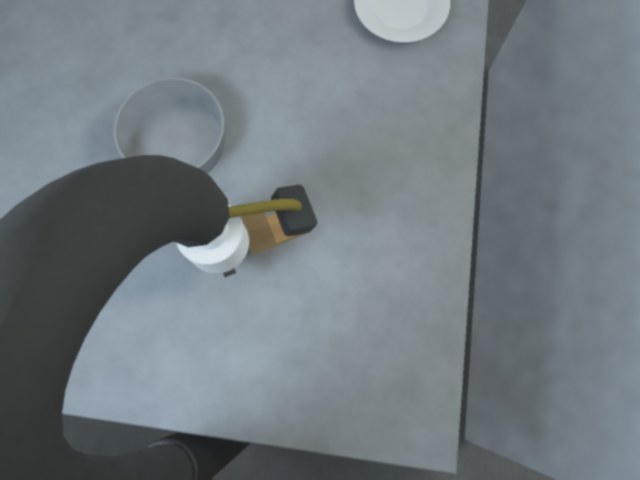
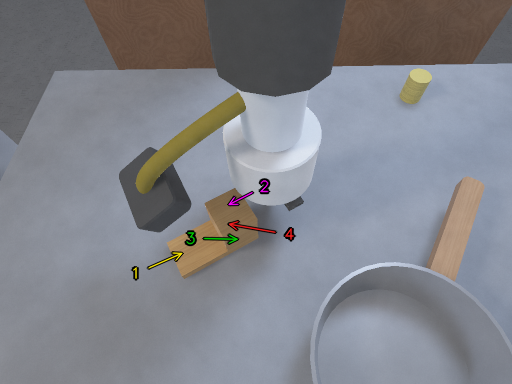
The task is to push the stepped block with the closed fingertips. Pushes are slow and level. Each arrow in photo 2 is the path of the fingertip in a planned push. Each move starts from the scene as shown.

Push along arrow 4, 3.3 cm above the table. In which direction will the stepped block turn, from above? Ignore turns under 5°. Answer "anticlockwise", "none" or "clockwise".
anticlockwise

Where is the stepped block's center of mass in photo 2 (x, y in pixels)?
[224, 227]

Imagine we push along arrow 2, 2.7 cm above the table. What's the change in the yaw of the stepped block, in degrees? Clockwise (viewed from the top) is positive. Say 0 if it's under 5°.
-9
